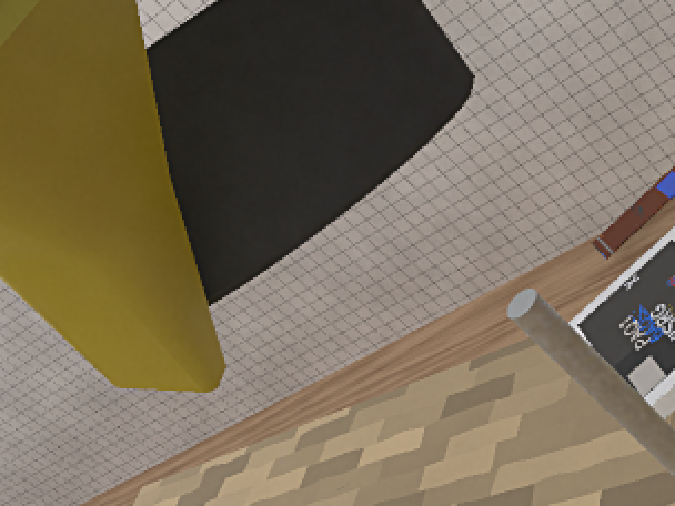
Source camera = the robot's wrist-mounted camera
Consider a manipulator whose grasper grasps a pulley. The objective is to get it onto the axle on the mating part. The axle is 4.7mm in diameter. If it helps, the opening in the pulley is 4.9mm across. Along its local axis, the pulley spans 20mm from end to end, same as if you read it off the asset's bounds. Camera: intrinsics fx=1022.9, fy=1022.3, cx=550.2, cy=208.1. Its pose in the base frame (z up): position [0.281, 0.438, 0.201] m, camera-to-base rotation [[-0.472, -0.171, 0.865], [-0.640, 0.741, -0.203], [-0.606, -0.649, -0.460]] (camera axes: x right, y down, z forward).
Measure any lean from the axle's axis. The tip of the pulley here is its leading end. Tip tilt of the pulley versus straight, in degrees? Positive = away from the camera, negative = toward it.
-11°
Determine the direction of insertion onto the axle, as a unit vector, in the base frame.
[0.00, 0.00, -1.00]
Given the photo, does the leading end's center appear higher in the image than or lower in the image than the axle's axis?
Lower
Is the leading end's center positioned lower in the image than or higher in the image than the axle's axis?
Lower
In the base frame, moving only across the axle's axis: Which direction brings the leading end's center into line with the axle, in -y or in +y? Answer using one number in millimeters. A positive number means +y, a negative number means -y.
-9
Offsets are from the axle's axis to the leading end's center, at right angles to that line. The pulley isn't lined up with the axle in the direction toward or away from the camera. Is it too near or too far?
Too near
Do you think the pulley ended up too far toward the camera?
Yes
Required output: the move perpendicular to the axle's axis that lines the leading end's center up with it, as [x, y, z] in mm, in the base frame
[6.4, -9.0, 0.0]
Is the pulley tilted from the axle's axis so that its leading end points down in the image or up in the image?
Down
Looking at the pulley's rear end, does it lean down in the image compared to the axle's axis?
No
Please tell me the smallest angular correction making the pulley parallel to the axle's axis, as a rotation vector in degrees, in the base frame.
[-10, -10, 0]
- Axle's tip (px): (521, 303)
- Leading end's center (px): (306, 202)
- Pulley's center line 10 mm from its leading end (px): (245, 124)
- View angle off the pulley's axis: 83°
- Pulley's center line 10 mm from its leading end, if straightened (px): (234, 136)
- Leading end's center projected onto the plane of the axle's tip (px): (496, 375)
